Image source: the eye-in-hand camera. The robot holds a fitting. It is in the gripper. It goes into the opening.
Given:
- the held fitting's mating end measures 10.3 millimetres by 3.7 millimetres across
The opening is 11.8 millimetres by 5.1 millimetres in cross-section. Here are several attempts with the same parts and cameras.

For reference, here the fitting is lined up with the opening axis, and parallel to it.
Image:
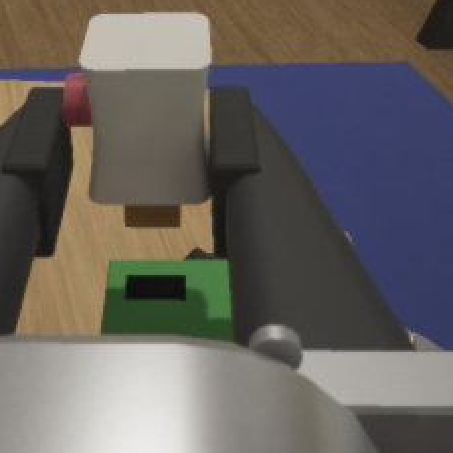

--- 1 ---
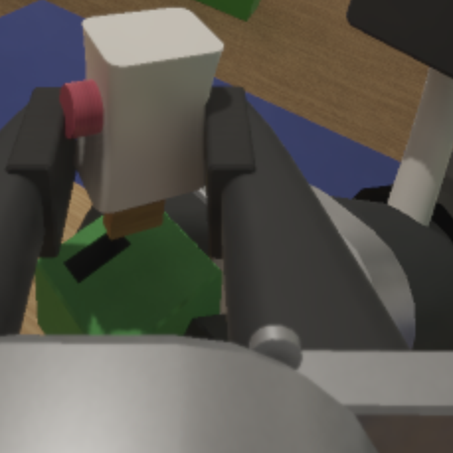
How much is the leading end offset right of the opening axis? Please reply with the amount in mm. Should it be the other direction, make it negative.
6.4
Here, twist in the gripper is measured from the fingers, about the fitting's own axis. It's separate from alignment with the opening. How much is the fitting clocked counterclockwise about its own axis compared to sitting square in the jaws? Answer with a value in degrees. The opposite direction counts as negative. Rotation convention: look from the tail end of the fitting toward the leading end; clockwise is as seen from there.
27
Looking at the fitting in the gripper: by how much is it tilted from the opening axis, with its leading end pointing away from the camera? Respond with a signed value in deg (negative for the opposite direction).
-7

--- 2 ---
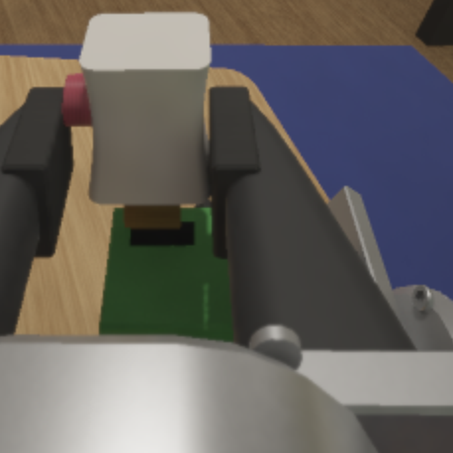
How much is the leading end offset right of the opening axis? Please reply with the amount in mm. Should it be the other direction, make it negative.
-1.7
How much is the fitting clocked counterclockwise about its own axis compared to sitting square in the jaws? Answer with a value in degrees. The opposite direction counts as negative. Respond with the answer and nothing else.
0
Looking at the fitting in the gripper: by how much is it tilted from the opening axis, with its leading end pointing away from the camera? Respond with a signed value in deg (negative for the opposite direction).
0

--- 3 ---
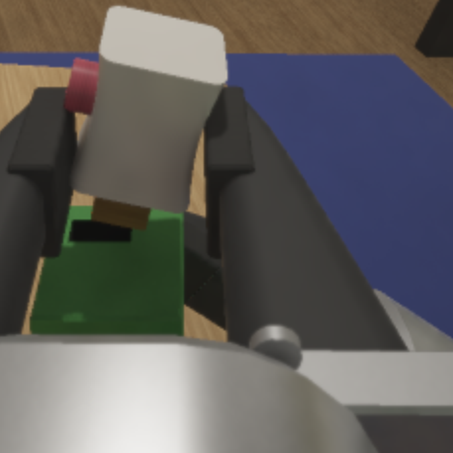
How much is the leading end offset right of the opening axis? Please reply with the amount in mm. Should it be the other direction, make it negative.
3.4
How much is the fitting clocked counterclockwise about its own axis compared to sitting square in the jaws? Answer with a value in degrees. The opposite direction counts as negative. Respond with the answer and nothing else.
0
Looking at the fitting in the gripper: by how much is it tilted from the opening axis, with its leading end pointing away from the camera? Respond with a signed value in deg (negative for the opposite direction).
3

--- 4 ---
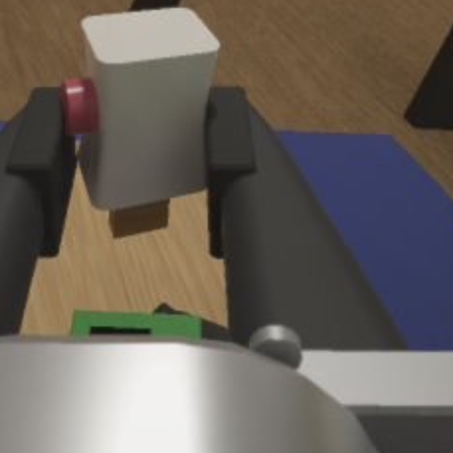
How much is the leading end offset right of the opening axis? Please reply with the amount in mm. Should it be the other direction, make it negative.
3.0
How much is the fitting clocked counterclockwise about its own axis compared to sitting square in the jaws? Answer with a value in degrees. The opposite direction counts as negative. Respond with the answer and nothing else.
21
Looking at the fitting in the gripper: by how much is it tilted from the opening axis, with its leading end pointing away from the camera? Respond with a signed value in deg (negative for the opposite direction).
0
